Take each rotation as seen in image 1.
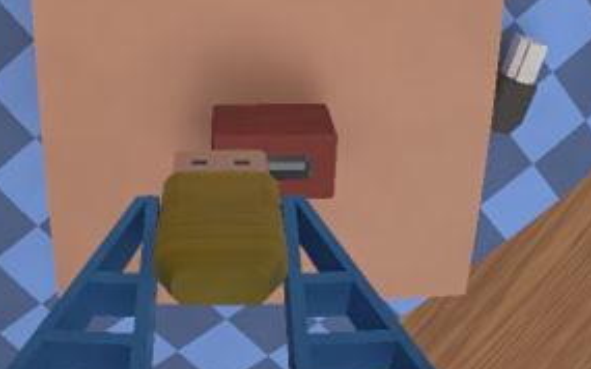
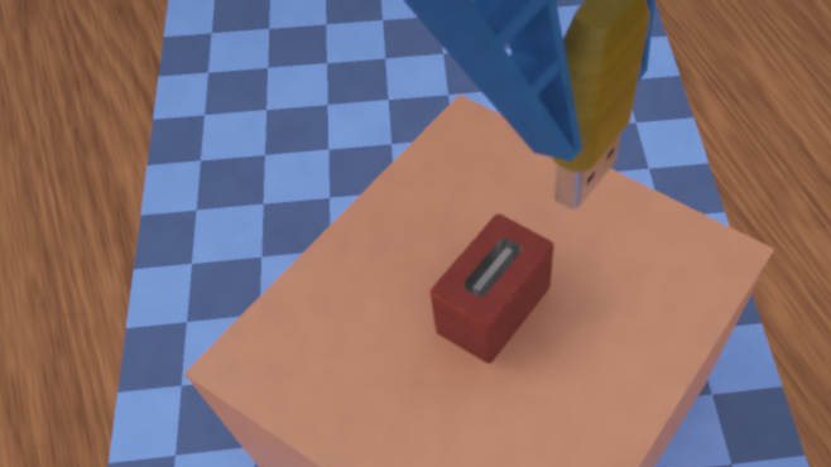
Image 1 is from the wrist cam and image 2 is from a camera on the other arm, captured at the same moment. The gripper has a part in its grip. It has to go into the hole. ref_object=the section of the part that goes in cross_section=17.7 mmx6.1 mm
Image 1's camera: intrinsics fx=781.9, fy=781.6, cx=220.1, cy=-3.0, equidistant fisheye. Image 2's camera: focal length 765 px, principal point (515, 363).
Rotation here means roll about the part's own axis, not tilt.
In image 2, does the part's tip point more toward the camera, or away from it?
away

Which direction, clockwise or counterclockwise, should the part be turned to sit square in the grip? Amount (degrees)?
0°
